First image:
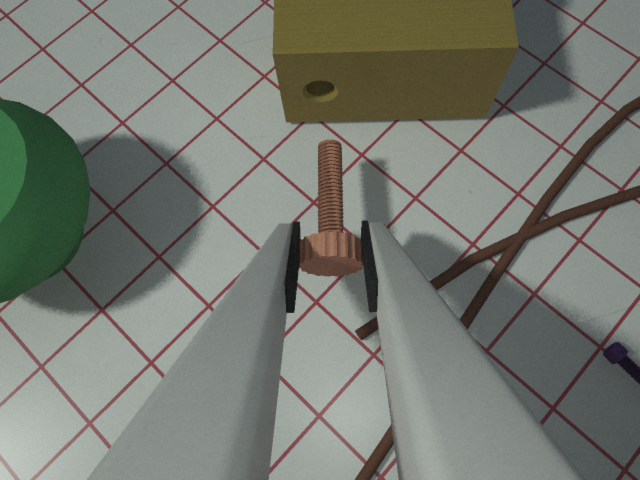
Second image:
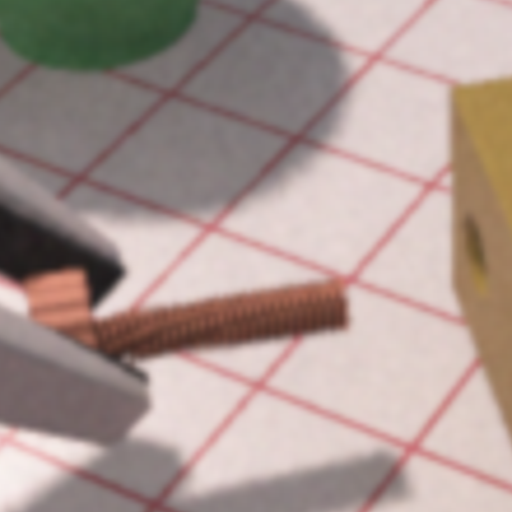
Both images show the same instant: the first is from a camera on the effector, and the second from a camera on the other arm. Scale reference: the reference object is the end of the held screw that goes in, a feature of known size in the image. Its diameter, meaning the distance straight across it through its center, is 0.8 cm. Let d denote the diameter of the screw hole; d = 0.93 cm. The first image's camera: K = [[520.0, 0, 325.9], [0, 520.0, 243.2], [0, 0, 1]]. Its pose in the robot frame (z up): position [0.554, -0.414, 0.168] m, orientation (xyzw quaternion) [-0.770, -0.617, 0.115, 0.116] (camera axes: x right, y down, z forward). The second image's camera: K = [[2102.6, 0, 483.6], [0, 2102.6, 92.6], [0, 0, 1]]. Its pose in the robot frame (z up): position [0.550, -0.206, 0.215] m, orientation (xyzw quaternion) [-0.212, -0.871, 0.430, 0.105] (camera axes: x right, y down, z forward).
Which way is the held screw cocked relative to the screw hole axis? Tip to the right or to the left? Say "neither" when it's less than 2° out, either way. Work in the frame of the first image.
neither

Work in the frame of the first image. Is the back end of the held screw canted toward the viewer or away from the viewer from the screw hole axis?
toward

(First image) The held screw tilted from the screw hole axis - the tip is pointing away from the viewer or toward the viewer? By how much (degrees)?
away, 2.7°
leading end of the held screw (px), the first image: [329, 145]
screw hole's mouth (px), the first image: [320, 91]
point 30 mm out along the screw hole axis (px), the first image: [320, 173]
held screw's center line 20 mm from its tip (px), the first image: [330, 200]
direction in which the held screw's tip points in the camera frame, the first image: [-0.01, -0.93, 0.36]
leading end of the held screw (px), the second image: [344, 303]
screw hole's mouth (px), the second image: [475, 254]
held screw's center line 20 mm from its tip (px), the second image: [198, 325]
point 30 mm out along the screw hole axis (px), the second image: [261, 293]
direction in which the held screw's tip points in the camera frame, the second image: [0.96, -0.13, 0.24]
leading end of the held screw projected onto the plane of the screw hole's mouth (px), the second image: [480, 278]
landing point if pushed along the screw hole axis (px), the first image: [329, 94]
